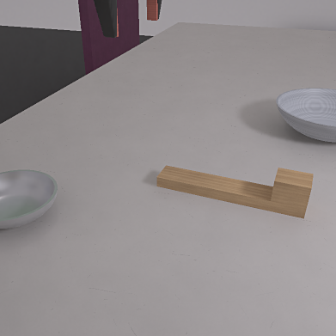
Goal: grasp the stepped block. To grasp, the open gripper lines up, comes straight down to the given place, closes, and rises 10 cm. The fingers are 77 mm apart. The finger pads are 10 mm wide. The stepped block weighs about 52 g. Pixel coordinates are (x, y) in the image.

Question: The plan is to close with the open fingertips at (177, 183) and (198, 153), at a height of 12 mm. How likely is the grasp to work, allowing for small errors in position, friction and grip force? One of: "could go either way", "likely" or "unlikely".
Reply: could go either way
